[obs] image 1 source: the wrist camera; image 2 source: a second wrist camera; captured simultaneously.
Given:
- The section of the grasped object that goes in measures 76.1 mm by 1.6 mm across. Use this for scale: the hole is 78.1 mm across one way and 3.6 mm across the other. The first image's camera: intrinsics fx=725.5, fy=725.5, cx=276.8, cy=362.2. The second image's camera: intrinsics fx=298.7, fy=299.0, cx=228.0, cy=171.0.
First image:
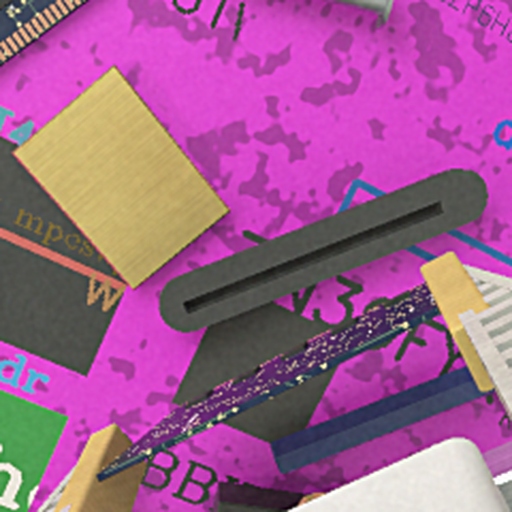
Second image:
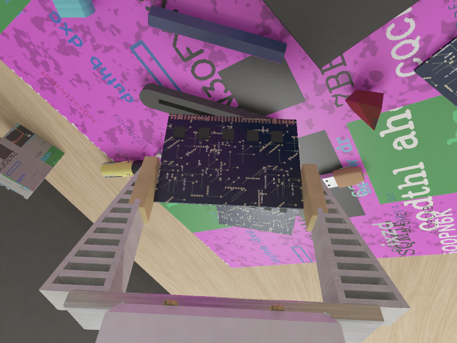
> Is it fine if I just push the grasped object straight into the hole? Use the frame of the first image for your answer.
No. Tilt the grasped object's rear end 15° right and 6° toward the bottom of the picture, pivoting on its leading end. Twist it 8° clockwise, as seen from its rear end. Shift the grasped object 6.4 mm right and 22.0 mm toward the top of the picture. Then guide it straight in.
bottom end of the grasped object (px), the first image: (297, 349)
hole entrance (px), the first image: (313, 257)
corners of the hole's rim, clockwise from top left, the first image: (182, 302), (440, 200), (443, 213), (187, 314)
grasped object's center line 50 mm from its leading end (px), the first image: (264, 392)
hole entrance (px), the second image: (213, 116)
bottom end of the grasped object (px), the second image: (232, 117)
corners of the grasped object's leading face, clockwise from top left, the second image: (171, 113), (293, 119), (293, 120), (172, 115)
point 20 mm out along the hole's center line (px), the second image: (205, 136)
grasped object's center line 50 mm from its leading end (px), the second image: (229, 193)
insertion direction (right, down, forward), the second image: [0.22, -0.73, 0.65]
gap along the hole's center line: 17.0 mm
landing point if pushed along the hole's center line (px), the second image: (238, 100)
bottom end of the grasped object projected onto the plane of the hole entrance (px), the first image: (290, 333)
